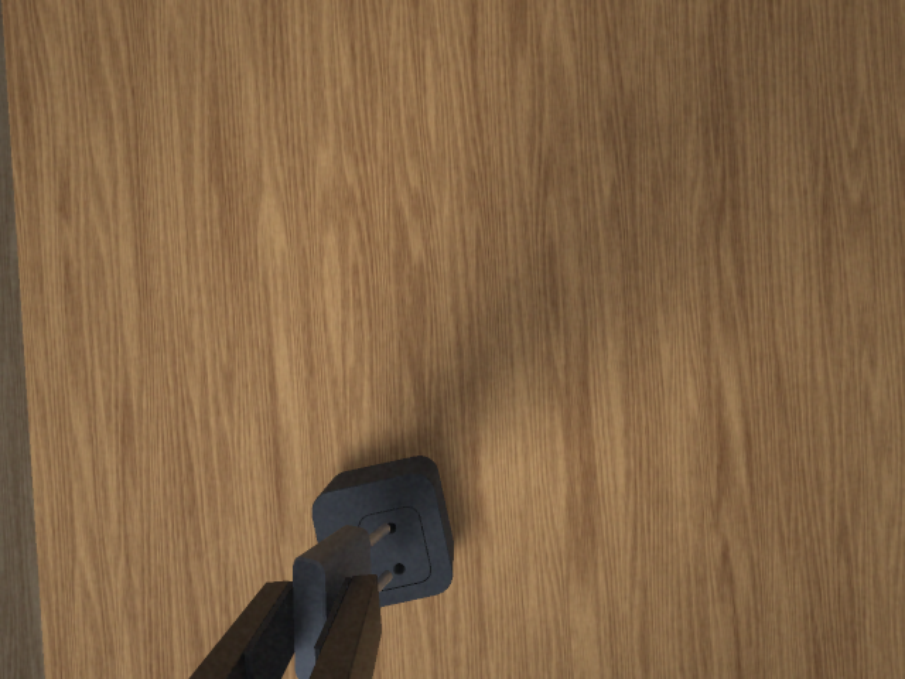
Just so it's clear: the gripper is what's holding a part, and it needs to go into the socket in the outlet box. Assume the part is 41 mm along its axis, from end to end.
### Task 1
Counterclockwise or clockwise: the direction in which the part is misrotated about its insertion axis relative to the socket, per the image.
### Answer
clockwise

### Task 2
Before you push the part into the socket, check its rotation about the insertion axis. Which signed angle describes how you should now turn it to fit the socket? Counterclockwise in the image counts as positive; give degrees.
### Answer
+7.7°

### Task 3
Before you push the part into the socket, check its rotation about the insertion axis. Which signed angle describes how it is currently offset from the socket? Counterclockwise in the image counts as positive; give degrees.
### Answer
-7.7°

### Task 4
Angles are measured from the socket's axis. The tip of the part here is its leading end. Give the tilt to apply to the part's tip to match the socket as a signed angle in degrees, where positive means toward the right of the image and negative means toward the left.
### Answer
-23.9°

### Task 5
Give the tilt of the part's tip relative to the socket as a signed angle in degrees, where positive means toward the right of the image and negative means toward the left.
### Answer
+23.9°

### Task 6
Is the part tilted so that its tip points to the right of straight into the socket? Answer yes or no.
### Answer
yes

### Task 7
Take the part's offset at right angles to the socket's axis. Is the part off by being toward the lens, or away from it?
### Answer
Toward the lens, 4.9 mm.

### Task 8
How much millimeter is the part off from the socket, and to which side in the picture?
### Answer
2.7 mm to the left
